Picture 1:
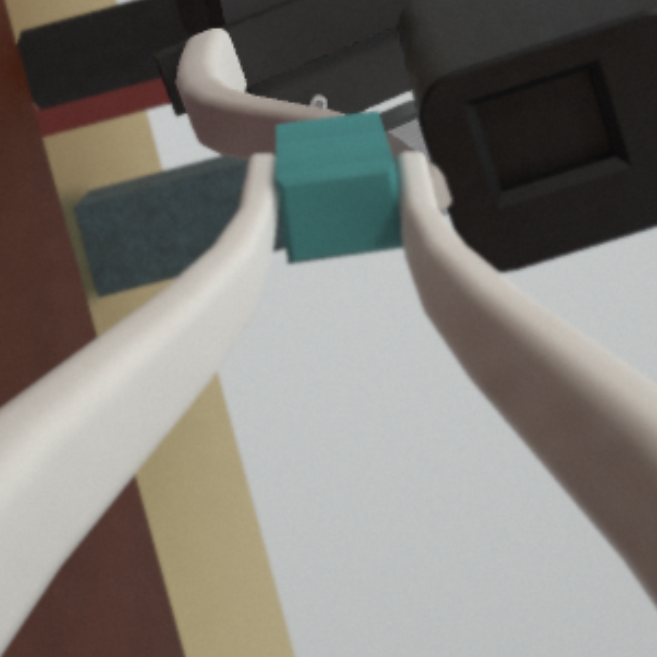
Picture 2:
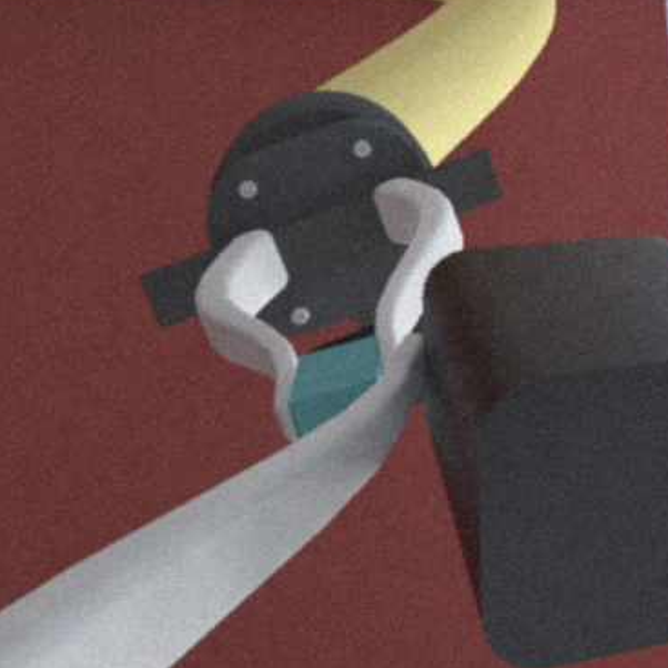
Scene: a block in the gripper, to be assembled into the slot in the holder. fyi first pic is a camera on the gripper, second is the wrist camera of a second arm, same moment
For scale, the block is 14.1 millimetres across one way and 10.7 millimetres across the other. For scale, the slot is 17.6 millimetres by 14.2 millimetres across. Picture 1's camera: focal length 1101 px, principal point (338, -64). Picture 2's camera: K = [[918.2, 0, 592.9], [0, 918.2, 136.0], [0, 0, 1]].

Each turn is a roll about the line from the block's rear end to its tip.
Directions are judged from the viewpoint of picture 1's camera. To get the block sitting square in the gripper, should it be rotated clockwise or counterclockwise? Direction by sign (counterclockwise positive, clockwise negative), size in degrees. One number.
-7

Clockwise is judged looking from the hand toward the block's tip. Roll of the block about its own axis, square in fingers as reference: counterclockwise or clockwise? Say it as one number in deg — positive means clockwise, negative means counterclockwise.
-7

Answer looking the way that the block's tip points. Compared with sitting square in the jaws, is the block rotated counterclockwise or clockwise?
counterclockwise

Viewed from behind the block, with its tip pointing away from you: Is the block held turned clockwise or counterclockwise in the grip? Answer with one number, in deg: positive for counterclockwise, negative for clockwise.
7
